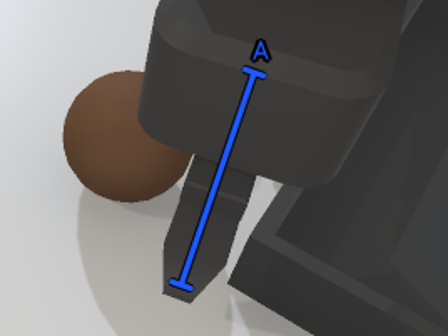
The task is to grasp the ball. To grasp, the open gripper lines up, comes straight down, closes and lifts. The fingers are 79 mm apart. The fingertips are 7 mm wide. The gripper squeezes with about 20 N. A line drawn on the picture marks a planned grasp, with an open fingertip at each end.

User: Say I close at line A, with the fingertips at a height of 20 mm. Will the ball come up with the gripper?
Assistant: No.
